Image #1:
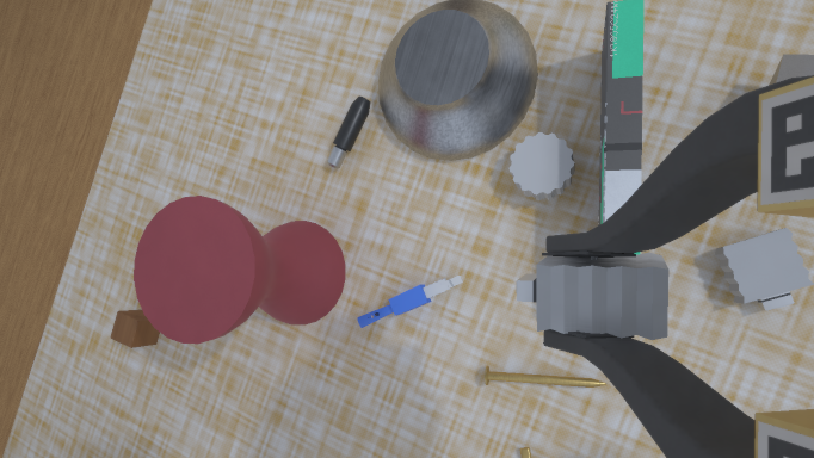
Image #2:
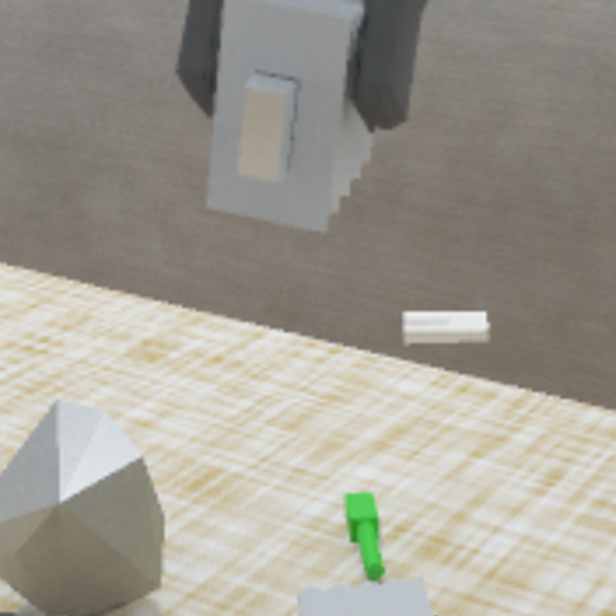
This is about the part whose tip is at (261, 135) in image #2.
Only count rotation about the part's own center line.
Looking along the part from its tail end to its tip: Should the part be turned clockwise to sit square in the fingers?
Yes
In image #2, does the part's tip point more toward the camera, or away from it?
Toward
